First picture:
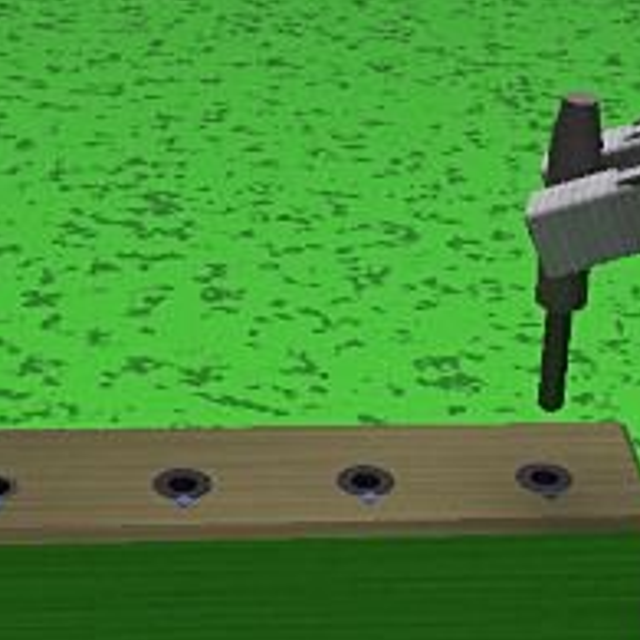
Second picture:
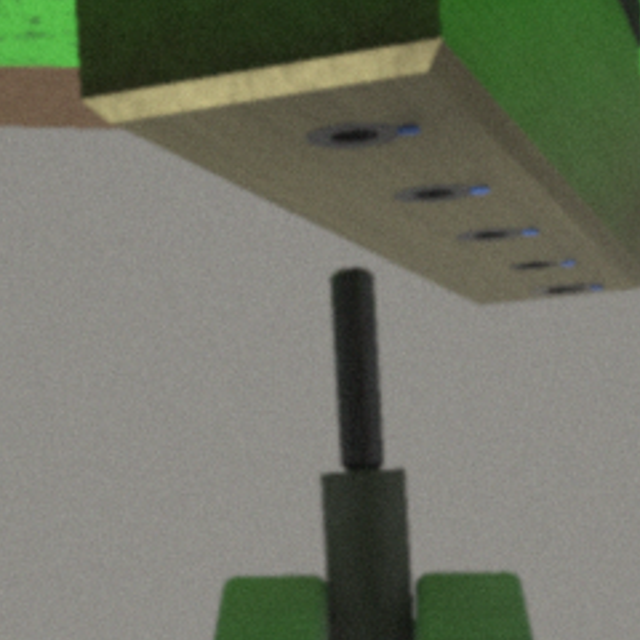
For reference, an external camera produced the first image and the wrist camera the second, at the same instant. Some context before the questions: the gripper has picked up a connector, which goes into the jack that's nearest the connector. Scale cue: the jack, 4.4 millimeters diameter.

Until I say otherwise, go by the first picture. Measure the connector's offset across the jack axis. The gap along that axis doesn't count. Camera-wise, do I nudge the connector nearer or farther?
nearer
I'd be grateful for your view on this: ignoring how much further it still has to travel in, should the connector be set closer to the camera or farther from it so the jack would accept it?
closer
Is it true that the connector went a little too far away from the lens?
Yes
